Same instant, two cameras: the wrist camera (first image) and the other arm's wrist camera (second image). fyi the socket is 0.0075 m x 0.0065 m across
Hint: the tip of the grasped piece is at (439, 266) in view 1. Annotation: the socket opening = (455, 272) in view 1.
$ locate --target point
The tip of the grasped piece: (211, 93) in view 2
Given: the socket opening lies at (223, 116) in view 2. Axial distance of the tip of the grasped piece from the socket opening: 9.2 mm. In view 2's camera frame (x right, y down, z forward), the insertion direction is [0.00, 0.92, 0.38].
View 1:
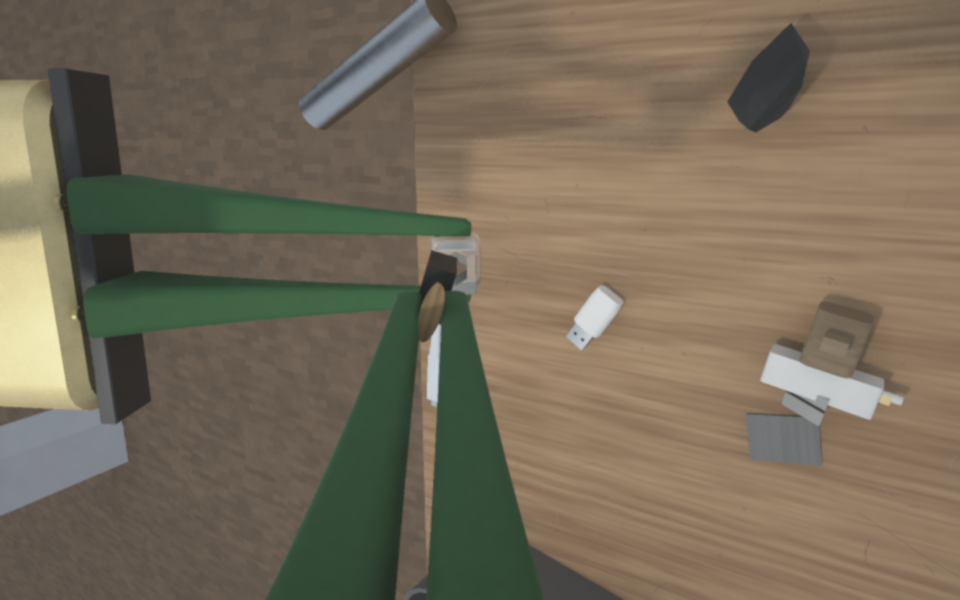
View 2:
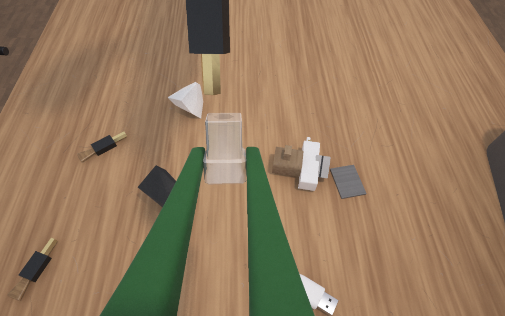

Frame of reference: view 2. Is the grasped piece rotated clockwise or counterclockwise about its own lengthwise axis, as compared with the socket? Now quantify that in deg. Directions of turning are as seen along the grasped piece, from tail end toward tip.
clockwise, 18°
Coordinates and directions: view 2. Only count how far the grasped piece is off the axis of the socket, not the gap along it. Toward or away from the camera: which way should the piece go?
Away from the camera
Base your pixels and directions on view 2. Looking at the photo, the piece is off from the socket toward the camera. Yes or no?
Yes
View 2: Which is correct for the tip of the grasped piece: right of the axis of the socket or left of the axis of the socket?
left
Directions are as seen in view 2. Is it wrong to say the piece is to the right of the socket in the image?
Yes
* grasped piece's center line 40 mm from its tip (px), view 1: (432, 304)
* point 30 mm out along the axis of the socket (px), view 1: (453, 298)
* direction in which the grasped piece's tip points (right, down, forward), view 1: [-0.03, -0.24, 0.97]
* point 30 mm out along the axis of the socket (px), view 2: (220, 26)
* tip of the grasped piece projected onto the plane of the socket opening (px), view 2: (213, 119)
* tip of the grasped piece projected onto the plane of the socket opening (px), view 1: (440, 259)
